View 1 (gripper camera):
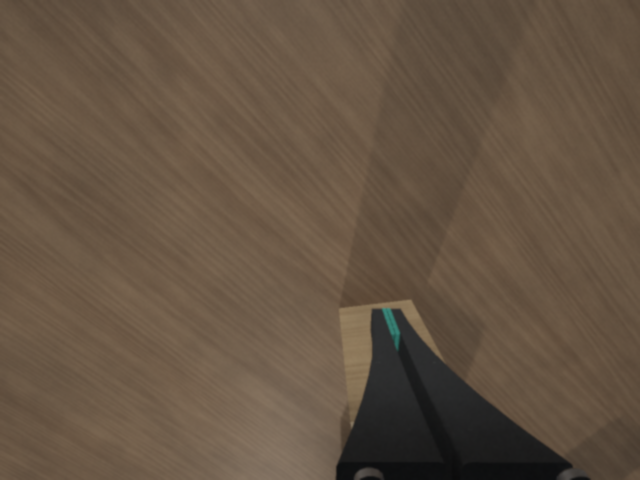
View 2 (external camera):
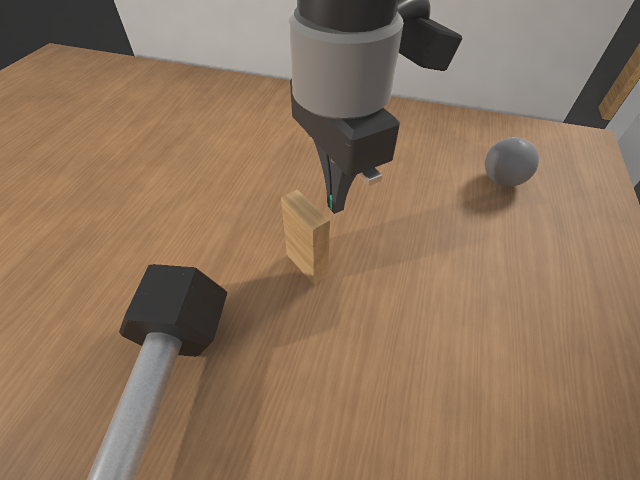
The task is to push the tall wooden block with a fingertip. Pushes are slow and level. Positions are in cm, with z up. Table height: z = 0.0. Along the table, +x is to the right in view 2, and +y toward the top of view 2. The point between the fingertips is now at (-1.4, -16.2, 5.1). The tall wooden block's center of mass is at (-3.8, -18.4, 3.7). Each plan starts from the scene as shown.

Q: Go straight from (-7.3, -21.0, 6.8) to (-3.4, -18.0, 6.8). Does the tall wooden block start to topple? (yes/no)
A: yes

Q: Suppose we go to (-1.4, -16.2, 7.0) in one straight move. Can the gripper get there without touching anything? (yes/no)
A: yes
